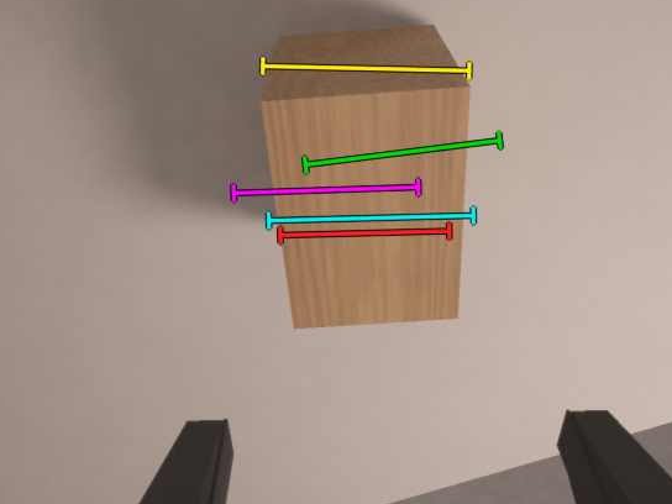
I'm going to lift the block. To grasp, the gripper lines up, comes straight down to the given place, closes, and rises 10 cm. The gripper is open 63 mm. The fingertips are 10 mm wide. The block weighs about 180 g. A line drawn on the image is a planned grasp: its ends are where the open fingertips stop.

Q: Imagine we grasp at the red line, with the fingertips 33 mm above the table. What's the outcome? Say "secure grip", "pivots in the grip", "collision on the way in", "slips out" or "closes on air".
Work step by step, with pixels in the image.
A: Open fingertips: [280, 235] and [449, 231]
Way in: clear.
The fingers overlap it by 35 mm from their tips.
Width at the pads: 55 mm
Once gripped, the pads press on it head-on.
Weight: about 180 g
Center of mass: [365, 173], 25 mm horizontally from the middle of where it's gripped
The pads can hold that.
Answer: secure grip
